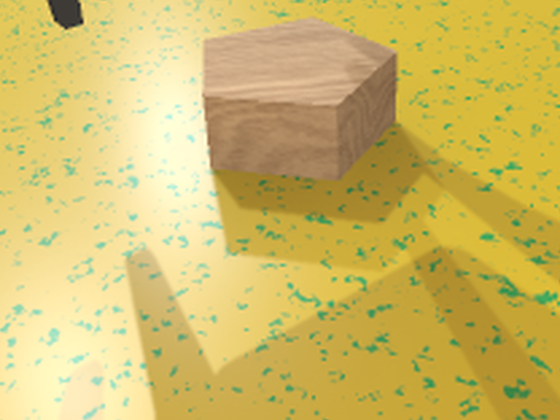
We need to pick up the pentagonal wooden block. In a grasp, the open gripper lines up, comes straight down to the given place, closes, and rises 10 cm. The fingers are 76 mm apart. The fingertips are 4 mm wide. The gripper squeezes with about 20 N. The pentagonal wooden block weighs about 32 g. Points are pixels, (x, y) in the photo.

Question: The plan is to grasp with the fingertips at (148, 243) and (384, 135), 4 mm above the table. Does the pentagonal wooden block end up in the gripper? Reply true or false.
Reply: false
